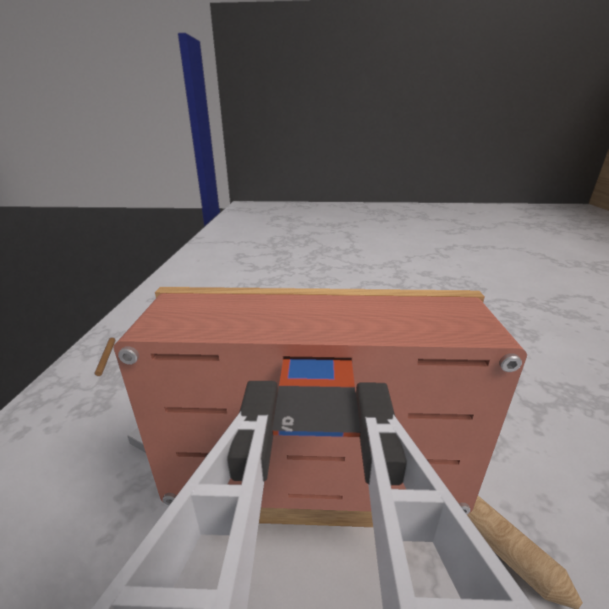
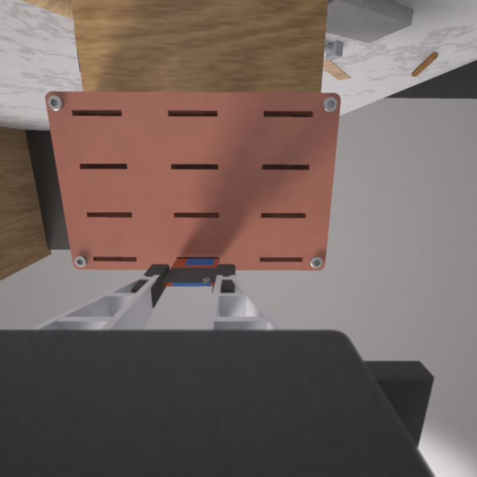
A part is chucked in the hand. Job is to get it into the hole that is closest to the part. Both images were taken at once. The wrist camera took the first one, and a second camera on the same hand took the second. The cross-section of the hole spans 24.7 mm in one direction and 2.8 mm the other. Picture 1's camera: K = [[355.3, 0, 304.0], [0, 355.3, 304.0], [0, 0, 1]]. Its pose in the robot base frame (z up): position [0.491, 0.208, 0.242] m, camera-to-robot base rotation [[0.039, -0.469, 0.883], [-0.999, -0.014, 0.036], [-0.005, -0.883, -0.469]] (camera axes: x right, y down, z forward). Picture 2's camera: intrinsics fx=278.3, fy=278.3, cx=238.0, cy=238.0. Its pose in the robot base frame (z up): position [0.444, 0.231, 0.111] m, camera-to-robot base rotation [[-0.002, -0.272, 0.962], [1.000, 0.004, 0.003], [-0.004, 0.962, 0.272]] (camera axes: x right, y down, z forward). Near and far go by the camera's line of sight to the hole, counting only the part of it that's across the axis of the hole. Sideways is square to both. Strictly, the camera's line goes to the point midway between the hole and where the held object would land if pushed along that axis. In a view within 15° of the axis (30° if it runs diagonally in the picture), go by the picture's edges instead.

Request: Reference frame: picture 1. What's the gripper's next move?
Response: It's lined up and straight, so push it straight in.
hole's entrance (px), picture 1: [317, 360]
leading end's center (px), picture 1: [317, 362]
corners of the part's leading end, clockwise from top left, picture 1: [283, 359], [351, 360], [351, 365], [283, 364]
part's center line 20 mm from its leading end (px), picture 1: [316, 402]
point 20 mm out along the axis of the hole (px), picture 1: [316, 399]
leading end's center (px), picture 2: [197, 260]
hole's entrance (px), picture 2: [198, 259]
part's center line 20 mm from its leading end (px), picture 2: [192, 274]
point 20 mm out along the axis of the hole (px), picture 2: [192, 273]
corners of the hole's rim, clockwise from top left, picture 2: [176, 257], [219, 257], [219, 261], [176, 261]
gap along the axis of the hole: 1 mm
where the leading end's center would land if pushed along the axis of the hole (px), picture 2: [198, 259]
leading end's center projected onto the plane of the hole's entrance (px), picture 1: [317, 359]

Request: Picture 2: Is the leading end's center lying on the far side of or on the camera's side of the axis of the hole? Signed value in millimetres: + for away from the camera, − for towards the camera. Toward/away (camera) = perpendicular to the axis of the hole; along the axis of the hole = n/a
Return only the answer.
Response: 0

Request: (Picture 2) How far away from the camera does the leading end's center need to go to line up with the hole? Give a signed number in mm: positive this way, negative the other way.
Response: 0
